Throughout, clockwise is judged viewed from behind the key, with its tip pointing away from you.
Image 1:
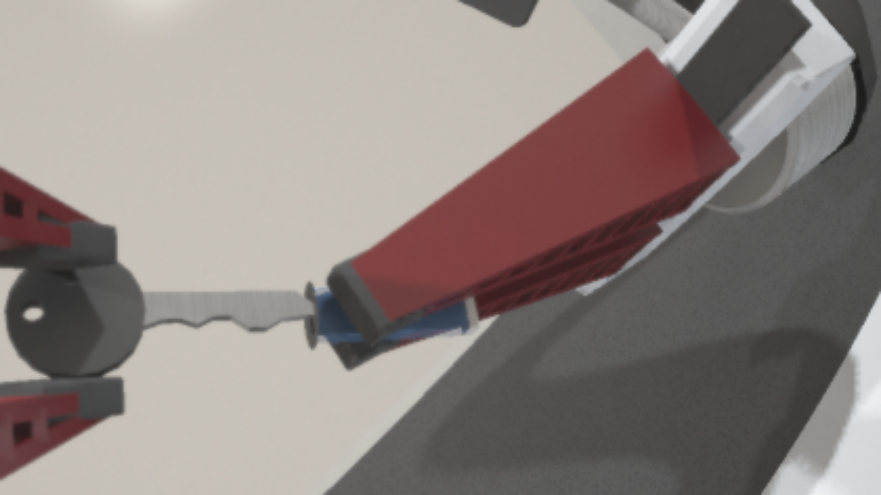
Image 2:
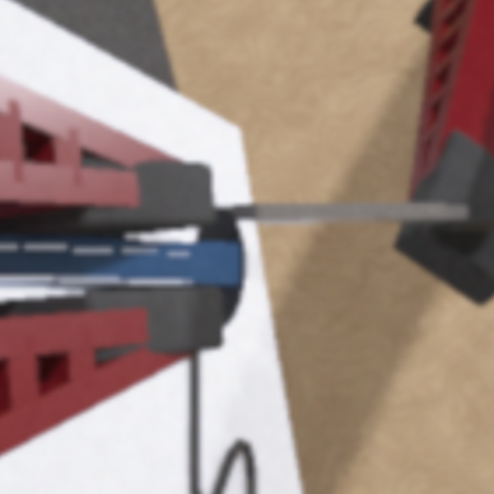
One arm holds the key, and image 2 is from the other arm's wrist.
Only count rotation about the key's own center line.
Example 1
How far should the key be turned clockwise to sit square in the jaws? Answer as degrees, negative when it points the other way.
24.5
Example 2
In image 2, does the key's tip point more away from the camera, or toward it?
Toward
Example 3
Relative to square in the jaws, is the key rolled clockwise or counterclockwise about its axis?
Counterclockwise
